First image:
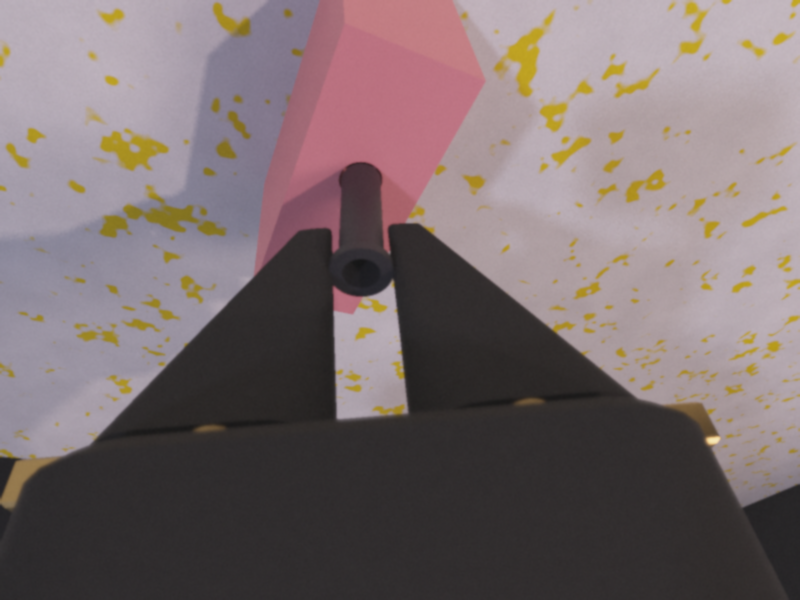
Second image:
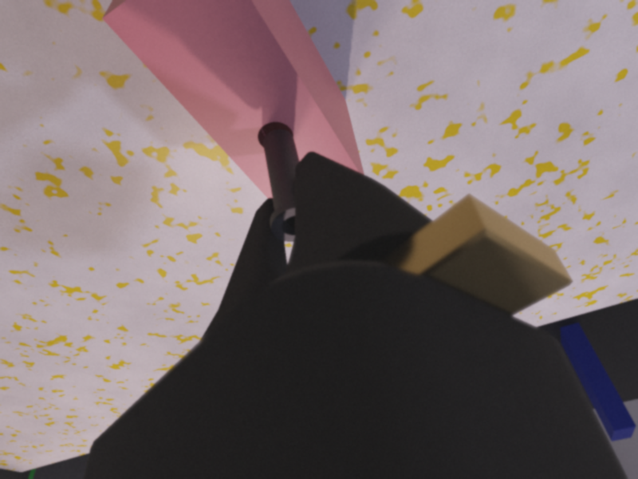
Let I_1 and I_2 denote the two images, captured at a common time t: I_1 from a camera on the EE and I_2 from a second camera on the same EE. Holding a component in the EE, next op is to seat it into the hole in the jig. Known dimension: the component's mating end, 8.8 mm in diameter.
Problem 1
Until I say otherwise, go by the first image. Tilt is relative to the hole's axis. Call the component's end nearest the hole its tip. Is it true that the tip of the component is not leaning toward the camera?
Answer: Yes
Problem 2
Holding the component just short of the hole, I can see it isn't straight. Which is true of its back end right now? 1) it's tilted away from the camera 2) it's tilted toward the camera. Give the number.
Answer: 2
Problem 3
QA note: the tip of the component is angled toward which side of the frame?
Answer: Right
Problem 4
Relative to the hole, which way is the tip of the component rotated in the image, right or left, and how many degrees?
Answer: Right, 2 degrees
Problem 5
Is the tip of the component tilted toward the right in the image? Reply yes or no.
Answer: yes
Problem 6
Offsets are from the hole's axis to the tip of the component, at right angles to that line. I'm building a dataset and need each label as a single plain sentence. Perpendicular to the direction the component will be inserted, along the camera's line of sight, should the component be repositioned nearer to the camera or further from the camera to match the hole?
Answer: It should be repositioned further from the camera.
